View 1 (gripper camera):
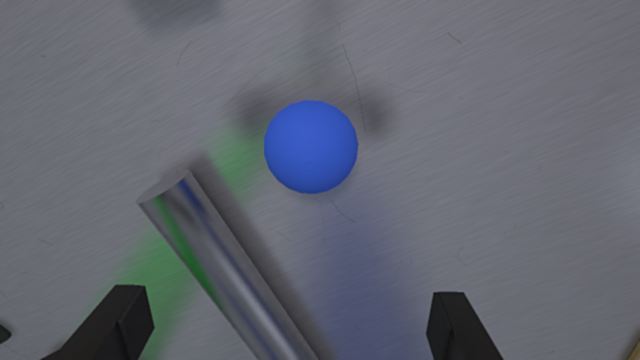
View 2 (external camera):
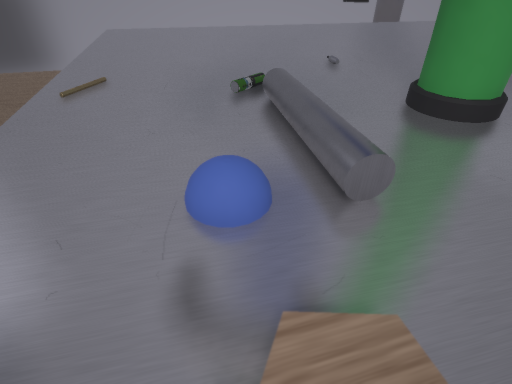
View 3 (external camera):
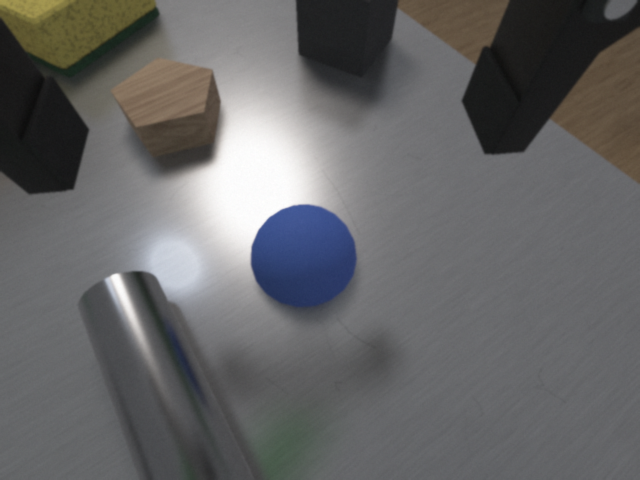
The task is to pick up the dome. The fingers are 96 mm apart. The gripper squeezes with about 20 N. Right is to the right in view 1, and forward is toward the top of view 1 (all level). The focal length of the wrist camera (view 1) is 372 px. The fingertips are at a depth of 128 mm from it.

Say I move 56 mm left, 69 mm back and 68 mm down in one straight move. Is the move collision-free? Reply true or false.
true
